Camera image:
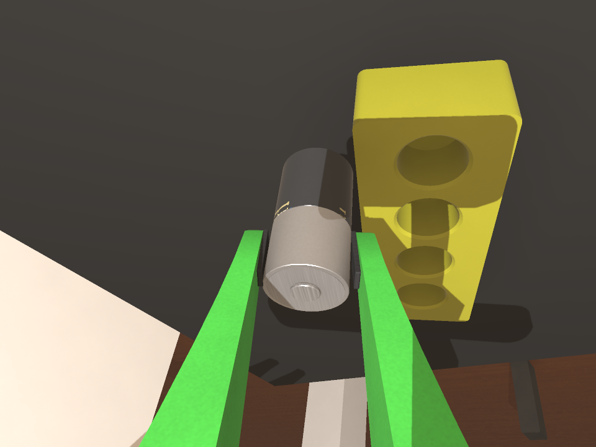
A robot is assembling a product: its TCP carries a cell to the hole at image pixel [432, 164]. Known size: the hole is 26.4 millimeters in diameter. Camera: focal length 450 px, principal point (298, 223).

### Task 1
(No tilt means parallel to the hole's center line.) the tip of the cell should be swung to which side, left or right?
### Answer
right

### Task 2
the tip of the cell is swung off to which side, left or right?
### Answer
left

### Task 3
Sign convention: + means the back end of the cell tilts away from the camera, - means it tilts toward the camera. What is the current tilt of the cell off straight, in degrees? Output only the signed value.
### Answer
-2.3

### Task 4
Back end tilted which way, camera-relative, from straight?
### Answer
Toward the camera.

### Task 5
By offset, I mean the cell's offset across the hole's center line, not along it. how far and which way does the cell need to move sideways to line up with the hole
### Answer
42 mm right

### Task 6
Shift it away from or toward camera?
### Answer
Away
